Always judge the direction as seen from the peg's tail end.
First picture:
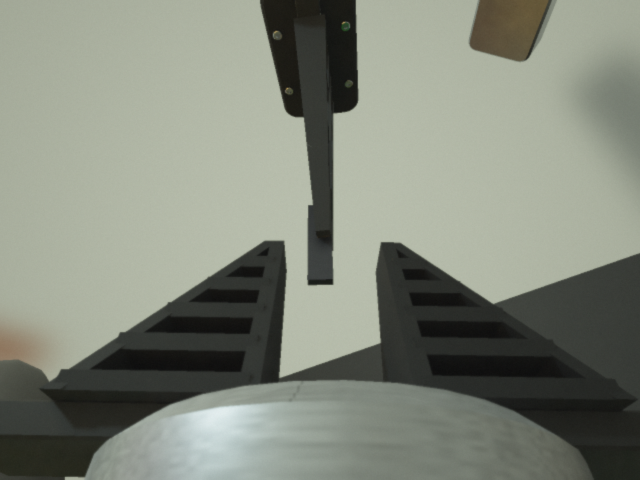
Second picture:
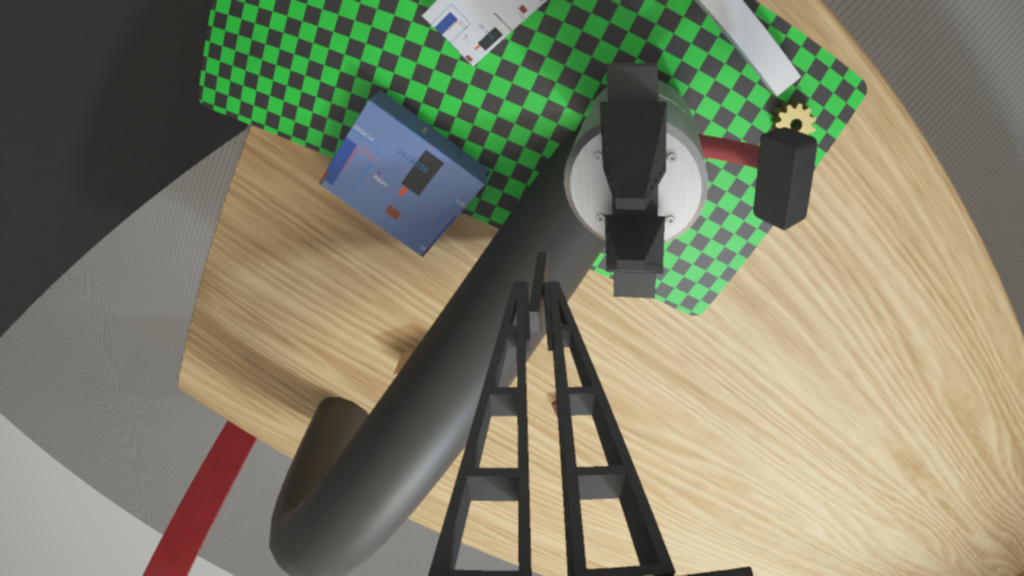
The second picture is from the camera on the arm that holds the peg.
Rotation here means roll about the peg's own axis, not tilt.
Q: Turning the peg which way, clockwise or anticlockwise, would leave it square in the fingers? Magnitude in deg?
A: Clockwise, 5°

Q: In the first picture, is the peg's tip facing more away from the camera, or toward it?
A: Toward
